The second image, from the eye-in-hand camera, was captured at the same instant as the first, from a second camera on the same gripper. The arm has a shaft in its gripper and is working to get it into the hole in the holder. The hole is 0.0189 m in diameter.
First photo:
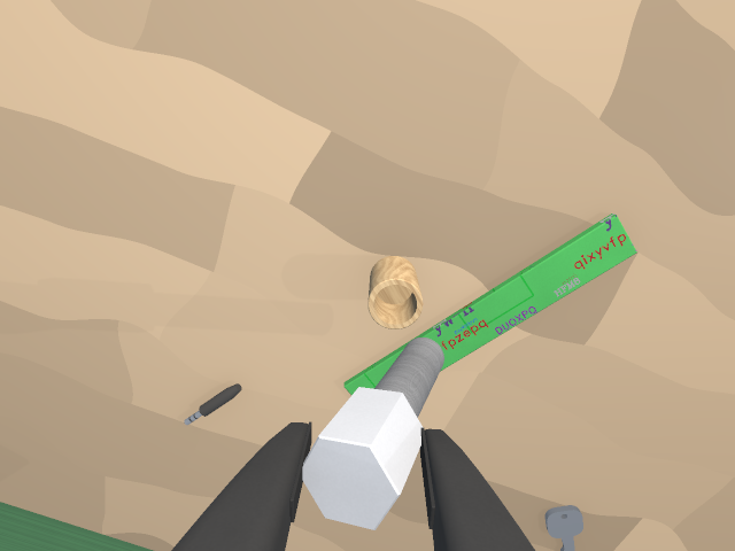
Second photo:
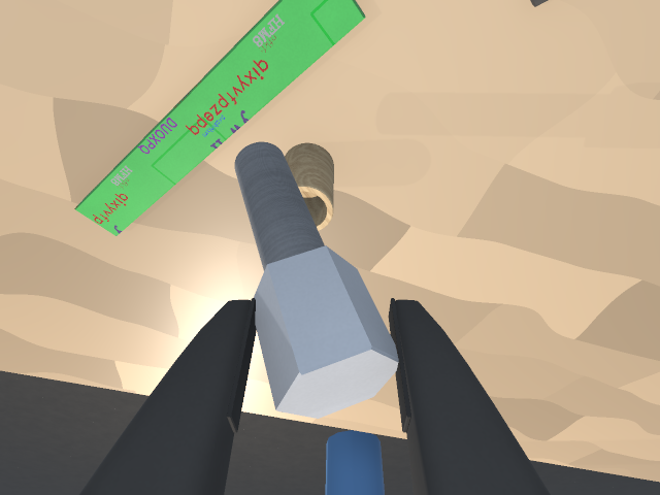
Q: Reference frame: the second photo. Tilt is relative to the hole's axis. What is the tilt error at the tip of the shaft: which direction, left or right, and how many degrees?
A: Left, 20°
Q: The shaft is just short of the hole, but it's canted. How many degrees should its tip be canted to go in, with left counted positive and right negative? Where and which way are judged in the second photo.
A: -20°
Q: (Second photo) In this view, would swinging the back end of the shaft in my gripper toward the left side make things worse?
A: No
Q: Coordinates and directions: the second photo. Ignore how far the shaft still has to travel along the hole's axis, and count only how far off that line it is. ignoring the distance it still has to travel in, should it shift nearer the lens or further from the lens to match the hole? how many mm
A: further from the lens, 18.9 mm
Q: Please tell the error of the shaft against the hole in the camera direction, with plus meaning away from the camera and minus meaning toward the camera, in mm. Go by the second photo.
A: -18.9 mm
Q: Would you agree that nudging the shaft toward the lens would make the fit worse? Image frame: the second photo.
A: Yes
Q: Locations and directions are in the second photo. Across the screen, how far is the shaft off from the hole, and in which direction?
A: 19.3 mm to the left
